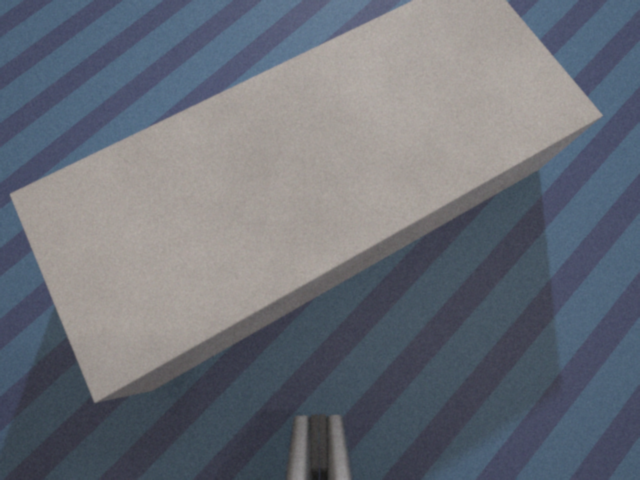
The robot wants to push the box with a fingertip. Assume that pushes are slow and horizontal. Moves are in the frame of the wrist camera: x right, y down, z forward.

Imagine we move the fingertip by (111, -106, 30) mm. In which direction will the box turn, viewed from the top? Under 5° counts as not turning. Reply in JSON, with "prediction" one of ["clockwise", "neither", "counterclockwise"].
{"prediction": "neither"}

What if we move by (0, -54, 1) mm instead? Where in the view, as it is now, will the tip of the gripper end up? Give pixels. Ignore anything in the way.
(318, 240)

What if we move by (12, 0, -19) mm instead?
(365, 455)

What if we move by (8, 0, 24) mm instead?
(341, 393)
